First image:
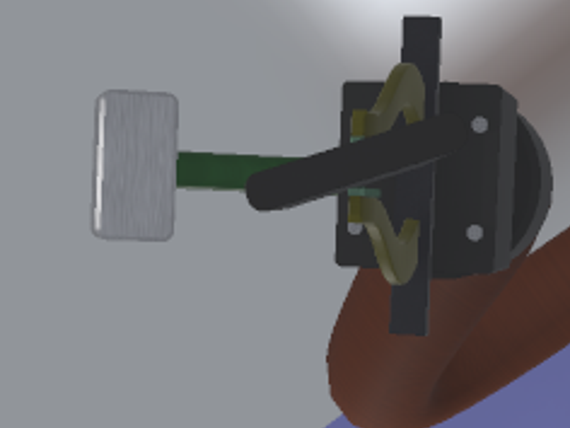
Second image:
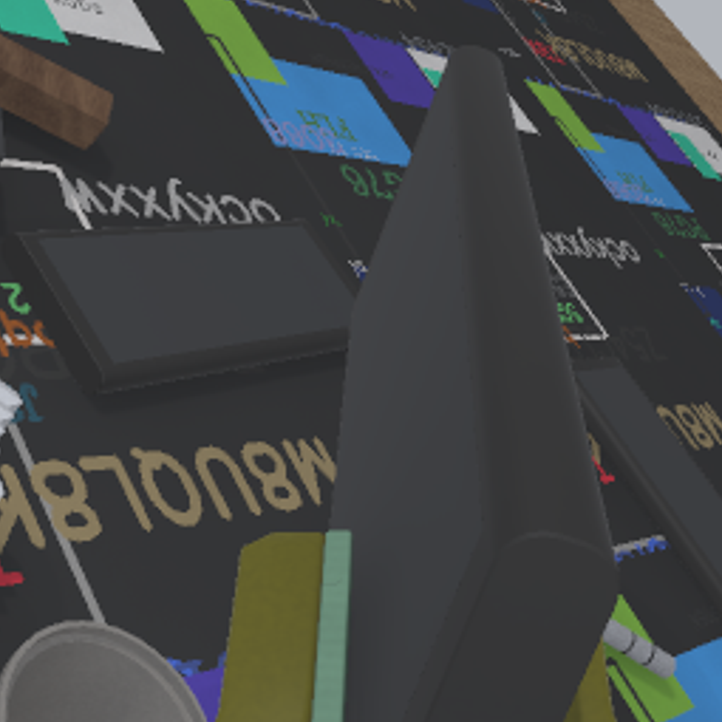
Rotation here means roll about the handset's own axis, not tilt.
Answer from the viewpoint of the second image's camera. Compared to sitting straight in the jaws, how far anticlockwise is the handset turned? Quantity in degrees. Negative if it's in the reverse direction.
-20
